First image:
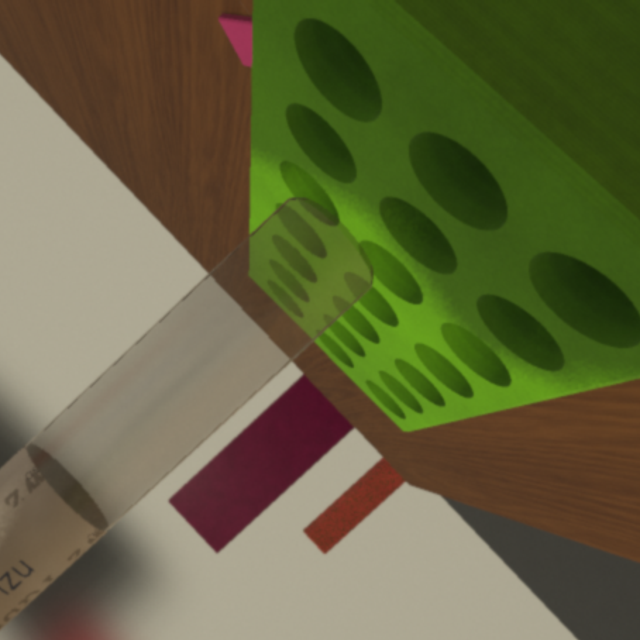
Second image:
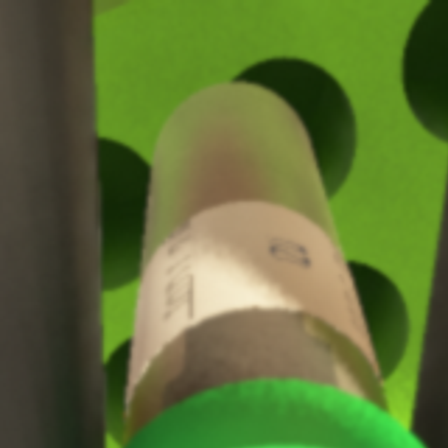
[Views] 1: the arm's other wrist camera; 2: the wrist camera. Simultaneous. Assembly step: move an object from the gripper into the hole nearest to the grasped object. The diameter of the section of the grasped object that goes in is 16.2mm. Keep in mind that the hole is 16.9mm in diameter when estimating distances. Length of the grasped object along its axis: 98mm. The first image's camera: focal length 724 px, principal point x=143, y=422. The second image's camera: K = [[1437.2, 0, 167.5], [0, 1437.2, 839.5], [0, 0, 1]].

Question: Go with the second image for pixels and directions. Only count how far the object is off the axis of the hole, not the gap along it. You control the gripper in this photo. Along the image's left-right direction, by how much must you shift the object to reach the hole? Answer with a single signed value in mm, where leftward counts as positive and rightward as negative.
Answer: -6.0 mm
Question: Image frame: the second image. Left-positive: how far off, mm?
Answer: 6.0 mm
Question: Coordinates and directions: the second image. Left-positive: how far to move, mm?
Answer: -6.0 mm
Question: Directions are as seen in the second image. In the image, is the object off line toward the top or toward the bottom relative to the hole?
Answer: Toward the top
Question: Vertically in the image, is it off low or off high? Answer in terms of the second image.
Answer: High
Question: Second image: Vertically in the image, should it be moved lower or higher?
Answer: Lower
